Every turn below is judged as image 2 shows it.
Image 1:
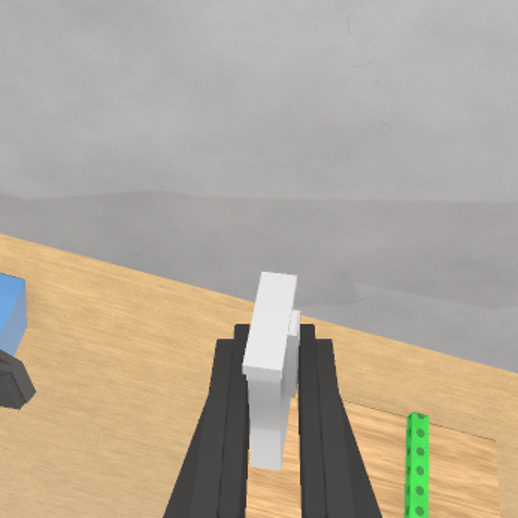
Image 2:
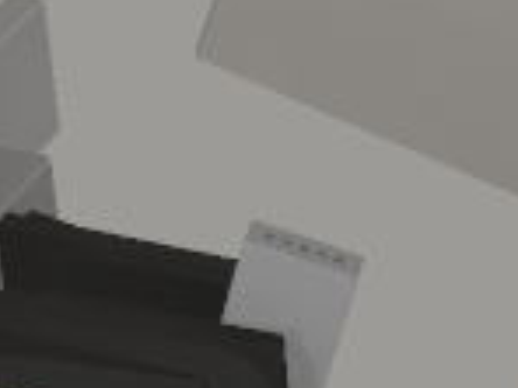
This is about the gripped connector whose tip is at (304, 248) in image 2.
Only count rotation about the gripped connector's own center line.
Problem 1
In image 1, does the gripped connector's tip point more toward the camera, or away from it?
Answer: away
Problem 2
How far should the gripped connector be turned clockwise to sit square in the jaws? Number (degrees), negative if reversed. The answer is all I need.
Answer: +8
